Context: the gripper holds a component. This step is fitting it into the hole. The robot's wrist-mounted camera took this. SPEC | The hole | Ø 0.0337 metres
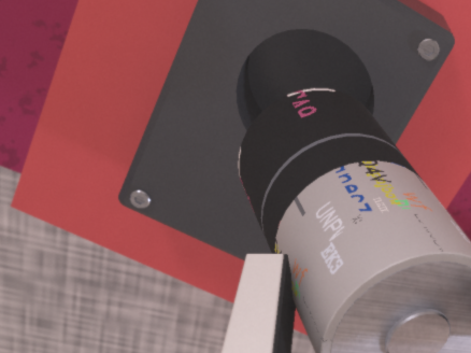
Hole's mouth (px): (305, 100)
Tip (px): (311, 158)
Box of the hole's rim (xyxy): [236, 29, 373, 165]
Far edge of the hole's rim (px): (295, 164)
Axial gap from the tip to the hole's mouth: 23 mm
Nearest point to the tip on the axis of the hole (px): (299, 131)
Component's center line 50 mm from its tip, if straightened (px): (295, 266)
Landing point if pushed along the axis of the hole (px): (316, 125)

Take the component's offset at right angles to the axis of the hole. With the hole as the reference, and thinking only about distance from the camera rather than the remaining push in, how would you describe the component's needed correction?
Closer to the camera

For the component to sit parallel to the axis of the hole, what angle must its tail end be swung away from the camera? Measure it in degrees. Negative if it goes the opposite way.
-5

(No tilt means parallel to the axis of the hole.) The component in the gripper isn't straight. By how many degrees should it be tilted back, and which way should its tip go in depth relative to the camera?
5°, tip away from the camera

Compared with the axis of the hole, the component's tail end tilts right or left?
Right

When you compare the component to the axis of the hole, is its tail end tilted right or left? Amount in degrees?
Right, 21 deg
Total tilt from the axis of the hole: 21 deg
